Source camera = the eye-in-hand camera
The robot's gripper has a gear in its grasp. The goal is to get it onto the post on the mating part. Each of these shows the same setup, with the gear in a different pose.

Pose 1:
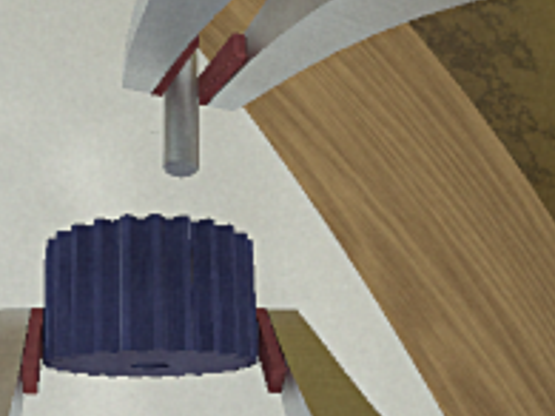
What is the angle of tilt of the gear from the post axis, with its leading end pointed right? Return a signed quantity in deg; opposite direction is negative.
-2.3
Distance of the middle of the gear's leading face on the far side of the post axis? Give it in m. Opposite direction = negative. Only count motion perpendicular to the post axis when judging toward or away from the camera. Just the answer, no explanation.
+0.007
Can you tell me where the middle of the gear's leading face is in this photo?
(149, 249)
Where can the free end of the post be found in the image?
(181, 171)
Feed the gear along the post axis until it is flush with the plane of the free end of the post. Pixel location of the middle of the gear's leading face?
(150, 188)

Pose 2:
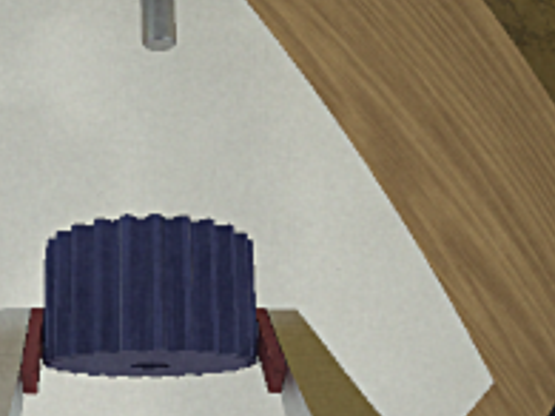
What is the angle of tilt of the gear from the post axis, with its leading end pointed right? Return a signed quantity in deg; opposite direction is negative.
+0.3
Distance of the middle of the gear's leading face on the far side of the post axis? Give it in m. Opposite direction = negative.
+0.005
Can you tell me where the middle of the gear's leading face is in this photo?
(149, 249)
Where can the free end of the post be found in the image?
(159, 45)
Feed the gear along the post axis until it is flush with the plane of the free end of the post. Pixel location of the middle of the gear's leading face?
(143, 57)

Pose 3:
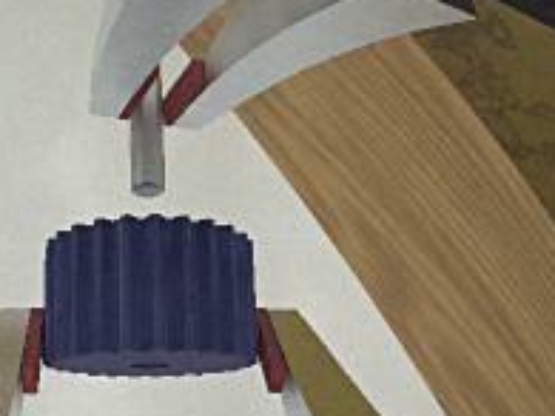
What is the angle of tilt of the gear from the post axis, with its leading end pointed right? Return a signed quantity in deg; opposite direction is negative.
0.0
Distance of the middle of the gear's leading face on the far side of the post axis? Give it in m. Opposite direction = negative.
0.000
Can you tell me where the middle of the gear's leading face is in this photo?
(149, 249)
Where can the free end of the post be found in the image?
(148, 192)
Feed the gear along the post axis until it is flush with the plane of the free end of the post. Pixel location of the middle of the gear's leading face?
(148, 192)

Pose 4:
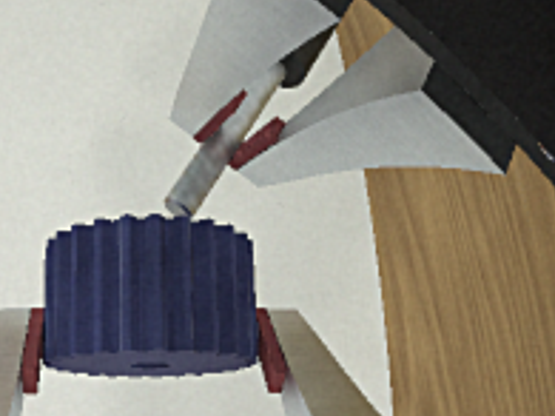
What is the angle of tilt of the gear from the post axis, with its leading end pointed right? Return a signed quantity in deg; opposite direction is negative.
-32.9
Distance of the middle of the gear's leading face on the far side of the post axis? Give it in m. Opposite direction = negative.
-0.002
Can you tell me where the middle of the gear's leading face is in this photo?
(149, 249)
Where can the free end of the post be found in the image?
(176, 211)
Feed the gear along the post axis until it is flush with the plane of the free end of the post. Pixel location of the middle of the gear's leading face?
(178, 205)

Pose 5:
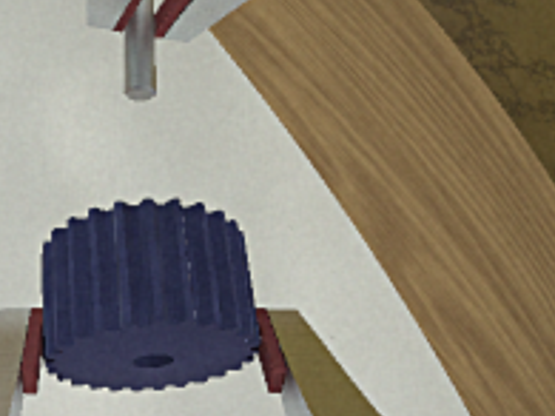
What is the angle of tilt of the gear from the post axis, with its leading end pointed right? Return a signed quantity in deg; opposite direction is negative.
-4.3
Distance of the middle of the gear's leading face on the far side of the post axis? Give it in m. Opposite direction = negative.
-0.001
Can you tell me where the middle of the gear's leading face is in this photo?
(143, 252)
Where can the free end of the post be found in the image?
(140, 95)
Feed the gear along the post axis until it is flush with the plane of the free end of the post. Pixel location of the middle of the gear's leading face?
(141, 91)

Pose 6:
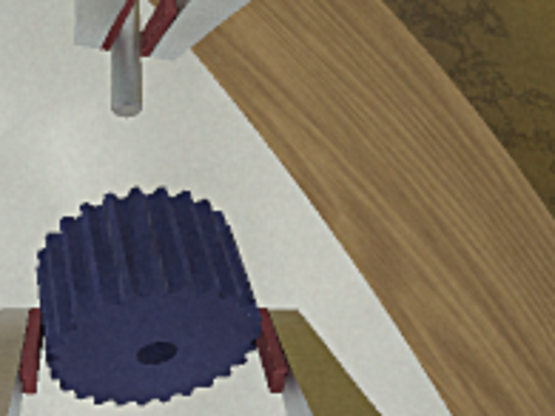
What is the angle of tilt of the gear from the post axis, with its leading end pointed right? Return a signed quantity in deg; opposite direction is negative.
-9.3
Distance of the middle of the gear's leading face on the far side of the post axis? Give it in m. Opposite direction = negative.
-0.001
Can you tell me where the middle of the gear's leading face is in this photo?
(135, 259)
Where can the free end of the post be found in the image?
(126, 111)
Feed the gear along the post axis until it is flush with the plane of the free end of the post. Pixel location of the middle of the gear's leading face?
(133, 109)

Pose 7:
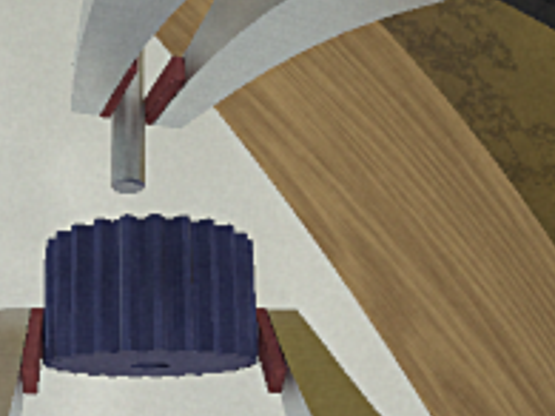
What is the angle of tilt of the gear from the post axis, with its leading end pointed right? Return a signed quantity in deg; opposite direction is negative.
-0.6
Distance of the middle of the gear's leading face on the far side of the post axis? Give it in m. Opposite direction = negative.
0.000
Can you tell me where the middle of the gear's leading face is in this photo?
(149, 249)
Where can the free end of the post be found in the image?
(127, 188)
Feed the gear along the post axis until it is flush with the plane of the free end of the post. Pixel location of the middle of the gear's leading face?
(148, 189)

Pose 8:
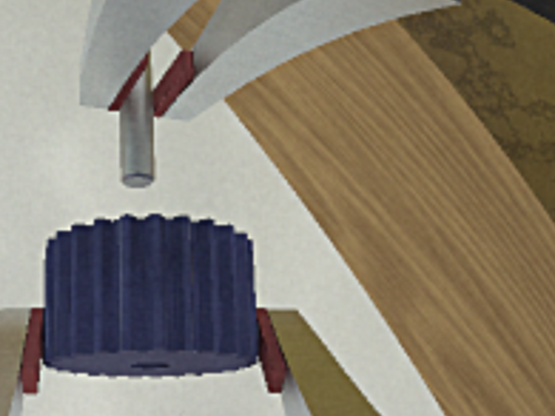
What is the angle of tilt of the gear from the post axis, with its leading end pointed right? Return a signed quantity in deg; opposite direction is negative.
0.0
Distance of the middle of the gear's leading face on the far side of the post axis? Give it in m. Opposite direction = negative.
0.000
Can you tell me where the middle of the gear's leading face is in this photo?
(149, 249)
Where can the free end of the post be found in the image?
(137, 182)
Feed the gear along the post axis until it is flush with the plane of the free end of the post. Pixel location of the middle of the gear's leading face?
(147, 183)
